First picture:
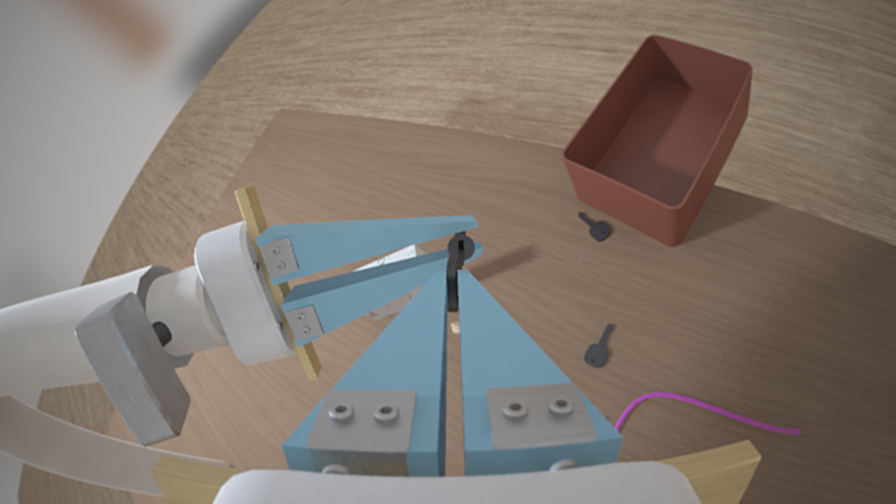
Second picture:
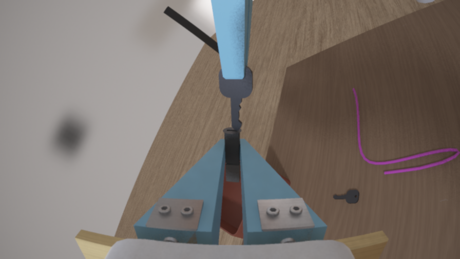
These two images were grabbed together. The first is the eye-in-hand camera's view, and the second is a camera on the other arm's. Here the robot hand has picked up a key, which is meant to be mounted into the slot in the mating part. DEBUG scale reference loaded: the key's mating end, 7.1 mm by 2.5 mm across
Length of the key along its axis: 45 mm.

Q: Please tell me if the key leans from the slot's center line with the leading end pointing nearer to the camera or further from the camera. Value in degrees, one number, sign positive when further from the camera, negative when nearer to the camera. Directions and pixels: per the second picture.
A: 7
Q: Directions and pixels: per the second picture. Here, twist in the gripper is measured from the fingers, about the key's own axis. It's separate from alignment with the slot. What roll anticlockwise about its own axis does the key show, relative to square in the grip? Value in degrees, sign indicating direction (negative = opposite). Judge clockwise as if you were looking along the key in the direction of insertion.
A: 0
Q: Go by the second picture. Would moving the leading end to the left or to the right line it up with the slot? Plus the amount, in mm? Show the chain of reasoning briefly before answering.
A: Leading end at (237, 129), slot at (232, 130)
Gap along the axis ≈ 0.6 mm
Pushed straight in, it lands at (237, 130)
Its miss has a component of 5.0 px to the right
Scale that way ≈ 1.44 px/mm
Offset = 5.0 / 1.44 = 3.5 mm
Final answer: 3.5 mm left
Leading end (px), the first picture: (461, 255)
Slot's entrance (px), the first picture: (461, 247)
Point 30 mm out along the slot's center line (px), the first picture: (462, 268)
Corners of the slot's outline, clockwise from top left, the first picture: (457, 240), (463, 240), (464, 255), (458, 255)
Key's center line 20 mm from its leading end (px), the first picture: (457, 270)
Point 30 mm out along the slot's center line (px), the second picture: (231, 87)
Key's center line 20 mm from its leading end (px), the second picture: (236, 102)
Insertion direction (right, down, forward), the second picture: [0.03, 0.93, 0.36]
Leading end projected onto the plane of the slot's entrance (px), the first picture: (461, 254)
